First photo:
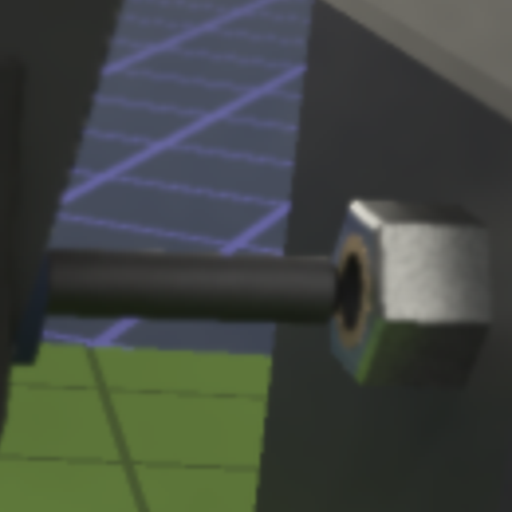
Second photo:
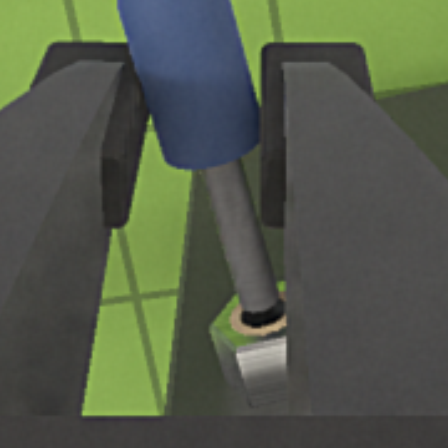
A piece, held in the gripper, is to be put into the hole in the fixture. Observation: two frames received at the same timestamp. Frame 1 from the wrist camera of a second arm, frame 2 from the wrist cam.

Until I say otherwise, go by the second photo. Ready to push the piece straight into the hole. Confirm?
Yes. It's lined up and straight, so push it straight in.
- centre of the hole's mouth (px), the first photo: [352, 291]
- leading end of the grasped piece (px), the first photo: [334, 291]
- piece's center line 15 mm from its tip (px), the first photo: [83, 283]
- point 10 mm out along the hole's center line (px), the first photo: [186, 286]
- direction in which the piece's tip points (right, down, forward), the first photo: [0.98, 0.01, 0.19]
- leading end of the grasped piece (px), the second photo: [261, 303]
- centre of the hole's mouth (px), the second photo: [263, 312]
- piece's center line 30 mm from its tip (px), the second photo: [179, 23]
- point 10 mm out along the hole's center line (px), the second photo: [238, 225]
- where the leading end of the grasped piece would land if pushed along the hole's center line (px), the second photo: [263, 312]
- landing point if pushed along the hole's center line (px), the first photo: [352, 291]
